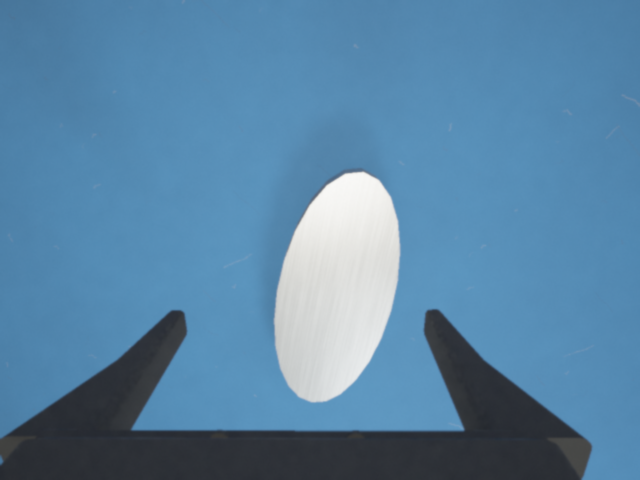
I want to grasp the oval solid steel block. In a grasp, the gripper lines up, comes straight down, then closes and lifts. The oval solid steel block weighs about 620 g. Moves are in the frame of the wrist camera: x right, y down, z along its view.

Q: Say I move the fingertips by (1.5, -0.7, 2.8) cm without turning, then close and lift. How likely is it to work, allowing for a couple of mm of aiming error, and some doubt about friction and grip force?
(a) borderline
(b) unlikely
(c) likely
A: a
